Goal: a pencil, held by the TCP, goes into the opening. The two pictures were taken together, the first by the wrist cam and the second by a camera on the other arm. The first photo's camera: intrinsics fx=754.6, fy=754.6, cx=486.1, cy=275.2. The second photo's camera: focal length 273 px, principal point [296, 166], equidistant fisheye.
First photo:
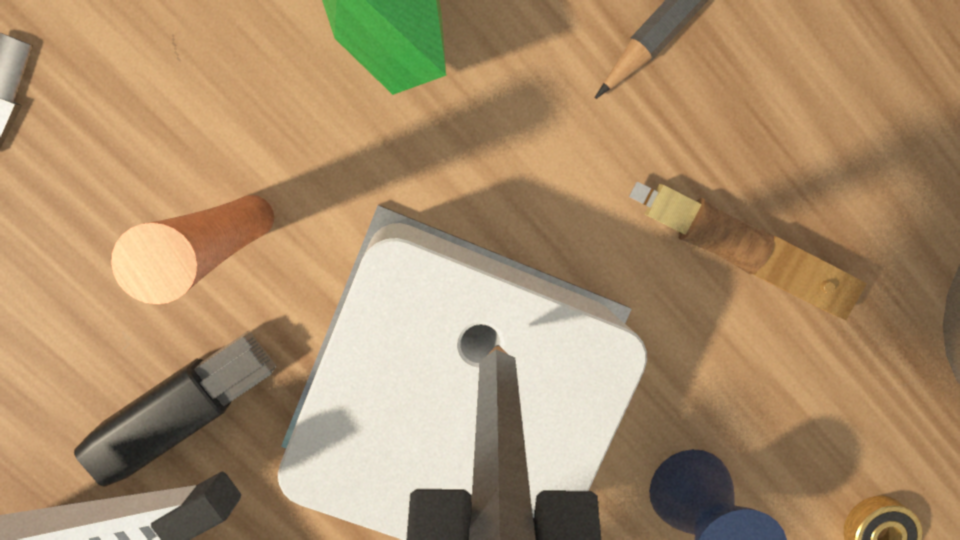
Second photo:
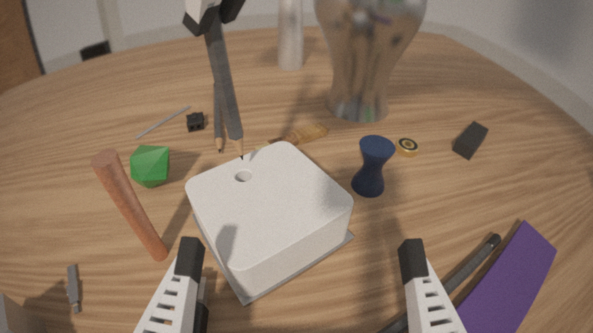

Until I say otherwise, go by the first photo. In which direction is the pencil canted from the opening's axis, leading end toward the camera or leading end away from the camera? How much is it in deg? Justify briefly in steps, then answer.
If it were straight, the pencil would be seen about 17° from end-on
It's seen about 15° from end-on
Its rear end leans 17 - 15 = 2° toward the camera, so its leading end points away from the camera
So: Away, 2 deg
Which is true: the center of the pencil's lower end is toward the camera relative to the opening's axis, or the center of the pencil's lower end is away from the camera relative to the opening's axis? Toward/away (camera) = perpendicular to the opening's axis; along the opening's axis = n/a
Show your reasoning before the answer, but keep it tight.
The first photo: leading end at [498, 346], opening at [480, 344]
The second photo: leading end at [242, 159], opening at [243, 175]
Let g be the gap along the axis, d the offset away from the first photo's camera, and s the offset to the right in the first photo
s ≈ 3.4 mm
In the first photo it looks 1.4 mm out along the axis: 0.28 g + 0.96 d - 0.03 s = 1.4
In the second photo it looks 8.1 mm out along the axis: 0.74 g - 0.31 d + 0.6 s = 8.1
Solving: g = 7.9 mm, d = -0.7 mm
So: Toward
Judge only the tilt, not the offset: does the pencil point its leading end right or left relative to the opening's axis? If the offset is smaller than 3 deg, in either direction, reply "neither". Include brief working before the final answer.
Leading end at [498, 346]
50 mm back along its center line: [500, 437]
If it were straight, that would be at [534, 439]
The difference has a component of 31.1 px left
At about 6.83 px/mm, that's 31.1 / 6.83 = 4.6 mm
Its rear end leans asin(4.6 / 50) = 5° that way, so its leading end points right
So: Right
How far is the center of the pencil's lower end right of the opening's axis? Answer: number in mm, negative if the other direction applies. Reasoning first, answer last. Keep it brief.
Leading end at [498, 346], opening at [480, 344]
Gap along the axis ≈ 7.9 mm
Pushed straight in, it lands at [494, 336]
Its miss has a component of 15.3 px right
Scale that way ≈ 4.51 px/mm
Offset = 15.3 / 4.51 = 3.4 mm
So: +3.4
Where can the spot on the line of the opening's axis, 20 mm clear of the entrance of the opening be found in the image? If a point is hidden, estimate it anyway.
[489, 372]
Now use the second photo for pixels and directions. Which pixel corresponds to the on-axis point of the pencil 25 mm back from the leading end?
[232, 121]
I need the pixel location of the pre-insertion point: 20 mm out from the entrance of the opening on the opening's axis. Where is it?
[238, 145]
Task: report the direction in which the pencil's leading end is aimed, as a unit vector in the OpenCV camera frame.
[0.05, 0.70, 0.72]
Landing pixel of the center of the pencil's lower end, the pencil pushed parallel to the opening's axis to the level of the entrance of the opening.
[244, 170]
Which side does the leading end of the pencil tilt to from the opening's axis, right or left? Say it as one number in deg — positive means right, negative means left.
+4
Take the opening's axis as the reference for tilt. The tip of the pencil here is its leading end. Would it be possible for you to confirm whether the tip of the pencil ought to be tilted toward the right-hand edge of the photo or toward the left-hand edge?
It ought to be tilted toward the left-hand edge.
